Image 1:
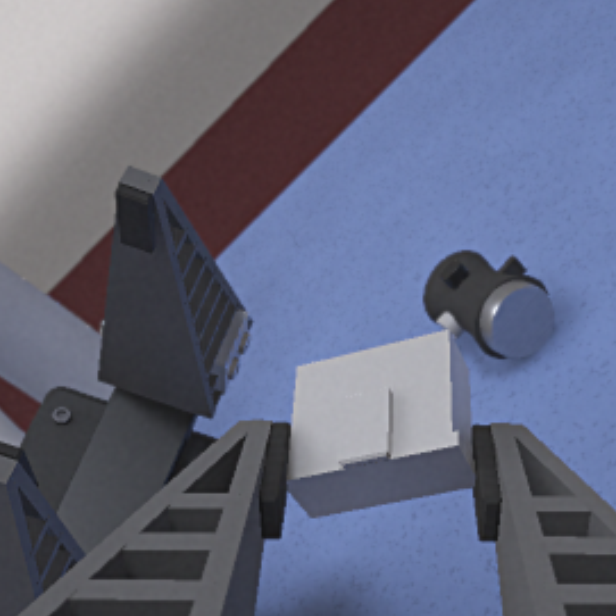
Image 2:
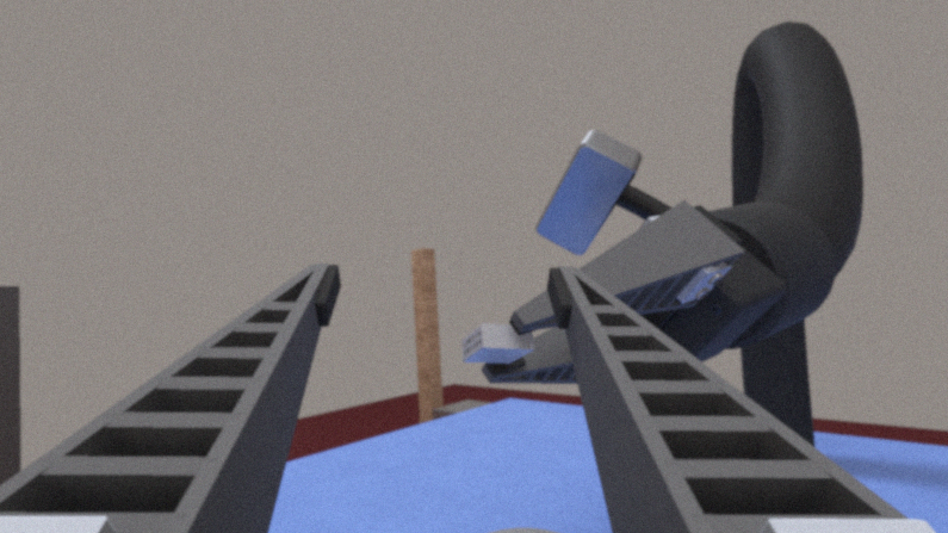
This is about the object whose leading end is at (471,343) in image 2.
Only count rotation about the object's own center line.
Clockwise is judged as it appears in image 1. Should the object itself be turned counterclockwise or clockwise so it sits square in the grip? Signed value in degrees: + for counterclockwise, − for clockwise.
-22
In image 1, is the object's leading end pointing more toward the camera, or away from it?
away
